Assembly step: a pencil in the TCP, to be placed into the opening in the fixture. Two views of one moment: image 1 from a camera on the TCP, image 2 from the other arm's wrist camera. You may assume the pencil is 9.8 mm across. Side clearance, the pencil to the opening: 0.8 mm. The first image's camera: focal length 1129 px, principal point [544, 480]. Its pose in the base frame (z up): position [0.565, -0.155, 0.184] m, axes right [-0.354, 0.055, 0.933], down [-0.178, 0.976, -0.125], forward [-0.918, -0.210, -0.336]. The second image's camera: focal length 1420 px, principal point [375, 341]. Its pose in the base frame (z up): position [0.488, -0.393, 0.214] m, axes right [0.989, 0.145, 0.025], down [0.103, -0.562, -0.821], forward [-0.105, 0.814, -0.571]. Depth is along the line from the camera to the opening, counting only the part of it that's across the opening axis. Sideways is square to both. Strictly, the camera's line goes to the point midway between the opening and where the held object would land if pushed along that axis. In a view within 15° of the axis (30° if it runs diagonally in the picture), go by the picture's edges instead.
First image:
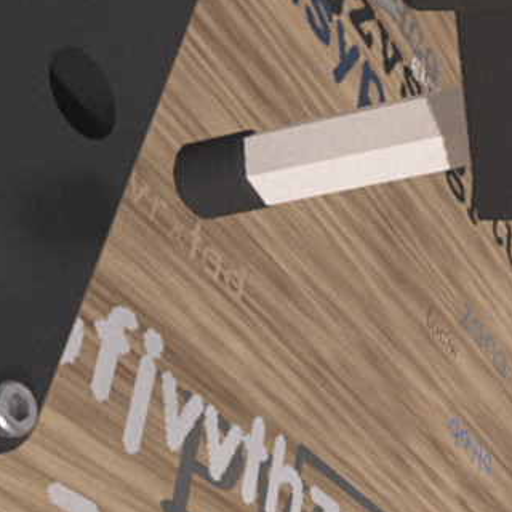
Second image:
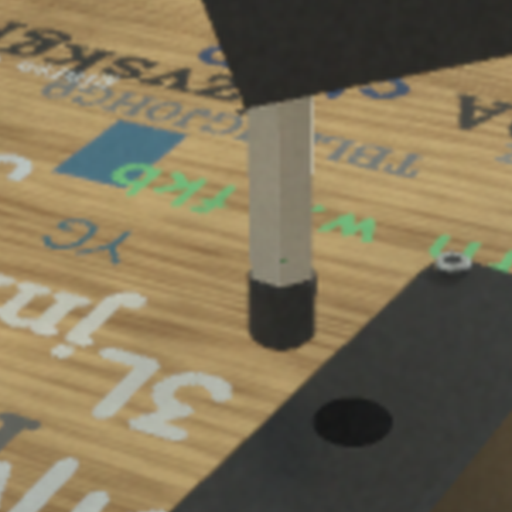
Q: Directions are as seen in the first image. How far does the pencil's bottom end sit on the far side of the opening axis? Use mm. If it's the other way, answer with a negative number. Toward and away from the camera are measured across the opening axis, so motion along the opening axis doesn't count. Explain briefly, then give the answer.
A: The first image: leading end at [192, 182], opening at [83, 93]
The second image: leading end at [282, 336], opening at [352, 421]
Let g be the gap along the axis, d the offset away from the first image's camera, and s the offset downward in the first image
s ≈ 13.8 mm
In the first image it looks 8.4 mm out along the axis: 0.8 g + 0.59 d - 0.03 s = 8.4
In the second image it looks -10.4 mm across the axis (right is positive): -0.89 d - 0.45 s = -10.4
Solving: g = 7.5 mm, d = 4.7 mm
=> +4.7
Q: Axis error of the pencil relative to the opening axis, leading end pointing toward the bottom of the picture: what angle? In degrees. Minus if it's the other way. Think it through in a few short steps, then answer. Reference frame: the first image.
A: Leading end at [192, 182]
30 mm back along its center line: [396, 139]
If it were straight, that would be at [396, 130]
The difference has a component of 8.4 px toward the bottom of the picture
At about 8.62 px/mm, that's 8.4 / 8.62 = 1.0 mm
Its back end leans asin(1.0 / 30) = 2° that way, so its leading end points toward the top of the picture
=> -2
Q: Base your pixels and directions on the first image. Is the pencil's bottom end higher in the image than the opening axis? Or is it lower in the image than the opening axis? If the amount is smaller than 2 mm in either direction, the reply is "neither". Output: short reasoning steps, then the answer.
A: Leading end at [192, 182], opening at [83, 93]
Gap along the axis ≈ 7.5 mm
Pushed straight in, it lands at [146, 194]
Its miss has a component of 114.8 px toward the bottom of the picture
Scale that way ≈ 8.34 px/mm
Offset = 114.8 / 8.34 = 13.8 mm
=> Lower
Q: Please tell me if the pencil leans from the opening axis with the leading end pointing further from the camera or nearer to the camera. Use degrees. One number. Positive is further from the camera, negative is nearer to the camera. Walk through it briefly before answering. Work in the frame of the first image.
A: Leading end at [192, 182]
30 mm back along its center line: [396, 139]
If it were straight, that would be at [396, 130]
The difference has a component of 2.2 px nearer to the camera
At about 3.29 px/mm, that's 2.2 / 3.29 = 0.7 mm
Its back end leans asin(0.7 / 30) = 1° that way, so its leading end points further from the camera
=> +1
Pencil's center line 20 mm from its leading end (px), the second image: [281, 213]
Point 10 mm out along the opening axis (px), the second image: [353, 364]
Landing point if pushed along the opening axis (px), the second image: [282, 378]
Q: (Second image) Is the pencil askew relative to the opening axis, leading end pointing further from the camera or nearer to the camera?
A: Nearer
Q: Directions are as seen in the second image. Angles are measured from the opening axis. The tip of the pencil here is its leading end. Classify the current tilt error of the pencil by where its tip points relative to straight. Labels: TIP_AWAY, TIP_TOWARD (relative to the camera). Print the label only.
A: TIP_TOWARD
